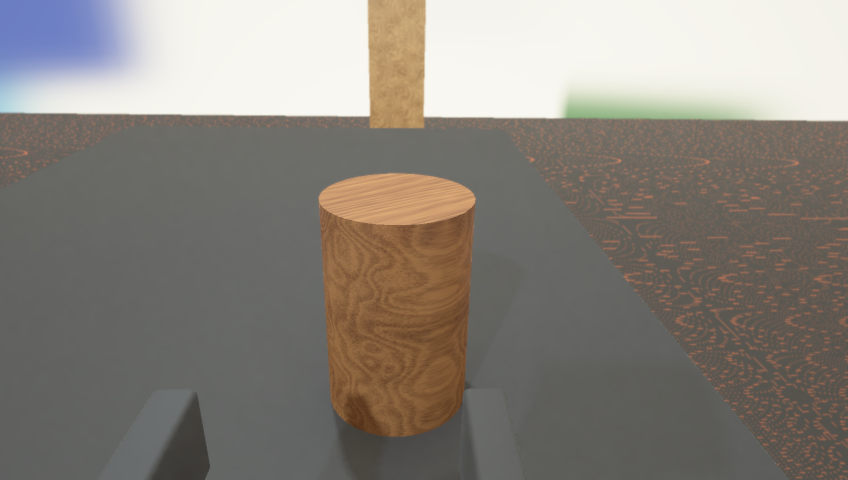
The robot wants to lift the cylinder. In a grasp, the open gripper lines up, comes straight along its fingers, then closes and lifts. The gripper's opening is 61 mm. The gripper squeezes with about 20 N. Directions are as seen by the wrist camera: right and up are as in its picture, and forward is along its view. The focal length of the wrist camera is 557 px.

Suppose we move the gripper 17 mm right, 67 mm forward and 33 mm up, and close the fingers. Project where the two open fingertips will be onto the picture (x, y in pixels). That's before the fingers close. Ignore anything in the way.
(325, 275) and (495, 276)

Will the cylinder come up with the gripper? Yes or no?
No
